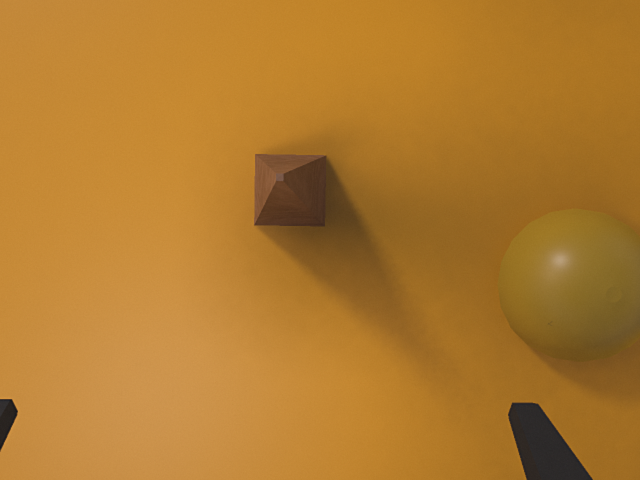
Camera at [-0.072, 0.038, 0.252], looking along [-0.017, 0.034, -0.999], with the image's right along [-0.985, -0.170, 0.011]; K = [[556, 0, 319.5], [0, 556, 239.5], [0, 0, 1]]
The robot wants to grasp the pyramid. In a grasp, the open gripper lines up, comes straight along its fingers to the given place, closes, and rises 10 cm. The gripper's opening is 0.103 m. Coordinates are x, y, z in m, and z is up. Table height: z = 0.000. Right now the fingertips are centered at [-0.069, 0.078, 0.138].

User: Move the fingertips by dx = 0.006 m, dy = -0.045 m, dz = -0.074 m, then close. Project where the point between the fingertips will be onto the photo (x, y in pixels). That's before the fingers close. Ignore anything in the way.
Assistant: [287, 199]

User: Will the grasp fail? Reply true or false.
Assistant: true

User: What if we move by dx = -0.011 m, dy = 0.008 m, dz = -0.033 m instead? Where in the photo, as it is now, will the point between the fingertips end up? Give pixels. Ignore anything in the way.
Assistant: [308, 402]

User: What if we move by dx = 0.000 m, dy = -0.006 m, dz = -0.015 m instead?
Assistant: [273, 360]

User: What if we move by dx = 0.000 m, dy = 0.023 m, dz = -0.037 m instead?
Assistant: [262, 441]

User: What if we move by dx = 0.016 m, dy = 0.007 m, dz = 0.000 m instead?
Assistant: [180, 427]

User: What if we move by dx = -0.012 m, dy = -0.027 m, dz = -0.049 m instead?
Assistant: [334, 269]

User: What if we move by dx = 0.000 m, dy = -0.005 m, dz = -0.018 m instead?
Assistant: [274, 360]

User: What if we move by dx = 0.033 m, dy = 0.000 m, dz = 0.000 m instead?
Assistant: [105, 380]
